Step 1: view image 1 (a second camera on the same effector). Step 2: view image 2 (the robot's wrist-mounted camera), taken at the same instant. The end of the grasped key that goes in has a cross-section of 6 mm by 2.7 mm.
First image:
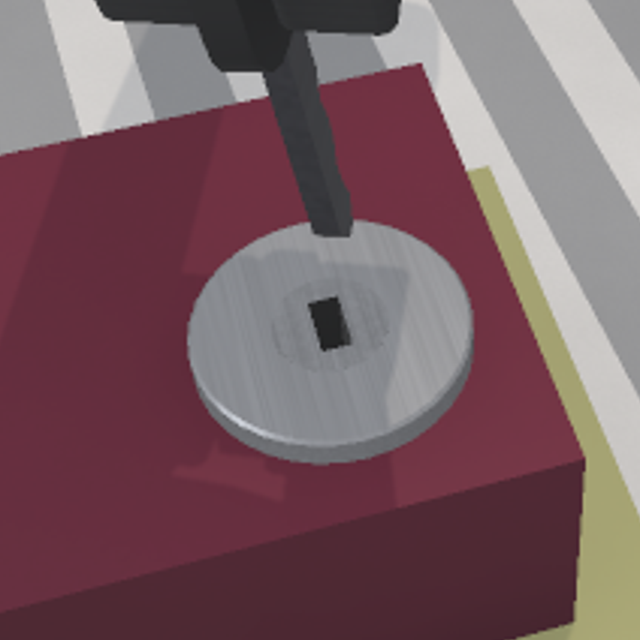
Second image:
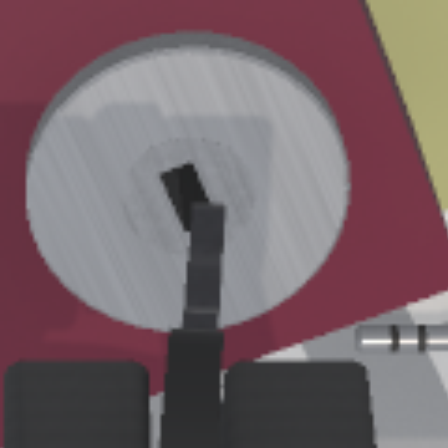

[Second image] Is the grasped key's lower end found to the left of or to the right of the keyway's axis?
Right

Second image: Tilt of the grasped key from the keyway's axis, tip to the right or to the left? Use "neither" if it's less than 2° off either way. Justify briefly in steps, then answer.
Tip at (209, 212)
30 mm back along its center line: (193, 423)
If it were straight, that would be at (237, 412)
The difference has a component of 45.3 px to the left
At about 13.71 px/mm, that's 45.3 / 13.71 = 3.3 mm
Its back end leans asin(3.3 / 30) = 6° that way, so its tip points to the right
=> Right

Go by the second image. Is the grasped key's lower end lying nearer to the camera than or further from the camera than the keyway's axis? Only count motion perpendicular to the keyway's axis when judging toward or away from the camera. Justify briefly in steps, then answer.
The second image: tip at (209, 212), keyway at (188, 197)
The first image: tip at (338, 229), keyway at (330, 323)
Let g be the gap along the axis, d the offset away from the second image's camera, and s the offset to the right in the second image
s ≈ 1.6 mm
In the second image it looks 1.5 mm out along the axis: 0.48 g + 0.88 d - 0.01 s = 1.5
In the first image it looks 9.1 mm out along the axis: 0.62 g - 0.78 d - 0.1 s = 9.1
Solving: g = 10.1 mm, d = -3.8 mm
=> Nearer

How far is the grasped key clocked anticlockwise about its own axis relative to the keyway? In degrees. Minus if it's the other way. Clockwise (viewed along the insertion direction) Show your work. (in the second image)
Across its tip, its midline runs from (192, 212) to (225, 213)
Matched to the keyway, that would run from (194, 217) to (224, 208)
So it's rolled about 23° clockwise
=> -23
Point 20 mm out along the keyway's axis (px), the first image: (311, 191)
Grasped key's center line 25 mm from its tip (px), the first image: (283, 47)
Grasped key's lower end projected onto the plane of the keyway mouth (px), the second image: (201, 157)
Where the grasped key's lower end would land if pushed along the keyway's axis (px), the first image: (346, 293)
